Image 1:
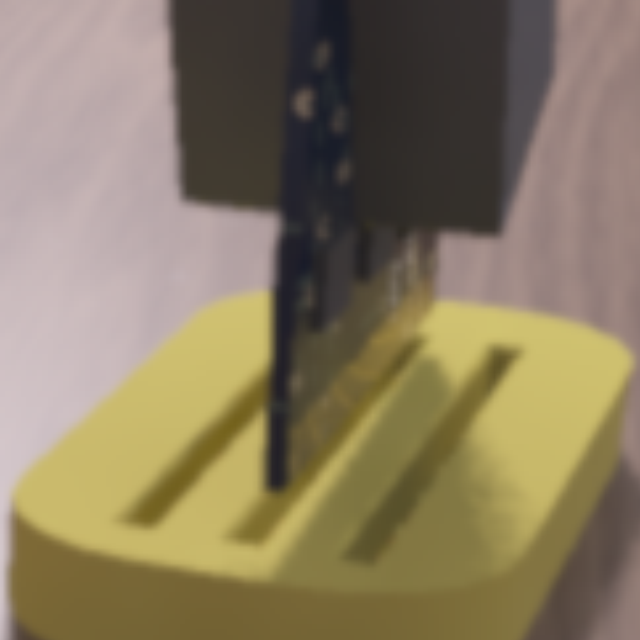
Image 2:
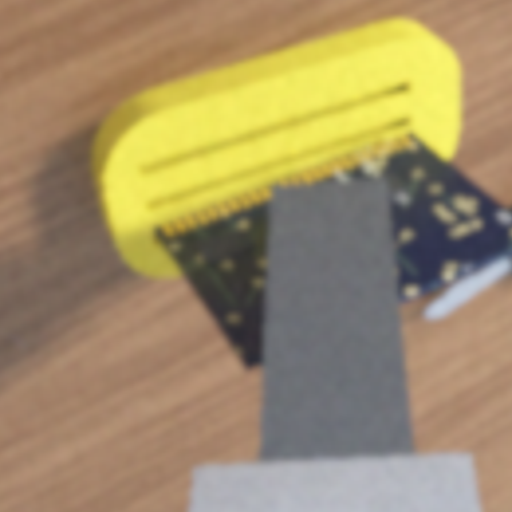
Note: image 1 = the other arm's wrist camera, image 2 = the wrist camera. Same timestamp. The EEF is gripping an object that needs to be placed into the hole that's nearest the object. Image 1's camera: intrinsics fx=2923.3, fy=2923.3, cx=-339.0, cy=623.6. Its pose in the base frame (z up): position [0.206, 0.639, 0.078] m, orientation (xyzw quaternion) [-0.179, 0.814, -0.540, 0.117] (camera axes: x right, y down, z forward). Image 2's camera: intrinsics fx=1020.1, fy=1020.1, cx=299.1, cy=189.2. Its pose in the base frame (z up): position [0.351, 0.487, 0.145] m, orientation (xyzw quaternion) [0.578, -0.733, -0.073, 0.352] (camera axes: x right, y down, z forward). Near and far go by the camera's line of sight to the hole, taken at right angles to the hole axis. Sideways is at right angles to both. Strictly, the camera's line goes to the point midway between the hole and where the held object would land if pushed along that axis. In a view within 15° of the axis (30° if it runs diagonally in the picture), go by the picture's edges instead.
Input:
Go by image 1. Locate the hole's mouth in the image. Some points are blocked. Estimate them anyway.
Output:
(337, 428)
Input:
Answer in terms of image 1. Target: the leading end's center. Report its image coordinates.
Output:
(356, 392)
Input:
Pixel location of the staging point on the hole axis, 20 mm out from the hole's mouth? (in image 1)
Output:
(363, 160)
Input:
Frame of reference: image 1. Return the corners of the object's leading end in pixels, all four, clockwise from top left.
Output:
(412, 309), (433, 311), (286, 492), (262, 489)
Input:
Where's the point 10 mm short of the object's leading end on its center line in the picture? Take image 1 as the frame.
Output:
(366, 257)
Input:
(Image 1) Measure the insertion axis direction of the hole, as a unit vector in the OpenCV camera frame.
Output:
[0.00, 0.92, 0.39]
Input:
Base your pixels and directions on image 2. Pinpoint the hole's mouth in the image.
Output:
(284, 163)
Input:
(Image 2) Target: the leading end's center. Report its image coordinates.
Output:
(288, 179)
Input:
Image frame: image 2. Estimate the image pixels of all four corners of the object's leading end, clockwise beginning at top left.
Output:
(155, 225), (408, 130), (409, 138), (157, 232)
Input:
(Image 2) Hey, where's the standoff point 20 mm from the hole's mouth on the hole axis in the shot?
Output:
(335, 224)
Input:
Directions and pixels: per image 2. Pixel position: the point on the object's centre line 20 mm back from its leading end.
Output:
(343, 238)
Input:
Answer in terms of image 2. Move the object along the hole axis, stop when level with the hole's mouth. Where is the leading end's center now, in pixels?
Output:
(280, 170)
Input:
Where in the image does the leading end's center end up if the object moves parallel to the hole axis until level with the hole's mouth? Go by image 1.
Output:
(351, 433)
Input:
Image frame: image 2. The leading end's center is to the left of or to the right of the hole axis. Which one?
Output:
Left
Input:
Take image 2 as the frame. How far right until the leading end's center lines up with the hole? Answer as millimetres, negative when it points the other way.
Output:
1.3
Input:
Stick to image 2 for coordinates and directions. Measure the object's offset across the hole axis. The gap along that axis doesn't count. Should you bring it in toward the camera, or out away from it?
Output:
In toward the camera
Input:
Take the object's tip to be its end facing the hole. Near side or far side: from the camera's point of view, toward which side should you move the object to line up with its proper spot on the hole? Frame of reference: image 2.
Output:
Near side
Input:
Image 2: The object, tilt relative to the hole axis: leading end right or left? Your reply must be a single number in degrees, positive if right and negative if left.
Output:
-2
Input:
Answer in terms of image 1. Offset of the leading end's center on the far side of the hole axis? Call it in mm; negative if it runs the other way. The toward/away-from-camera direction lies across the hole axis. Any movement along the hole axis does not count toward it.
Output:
-1.0
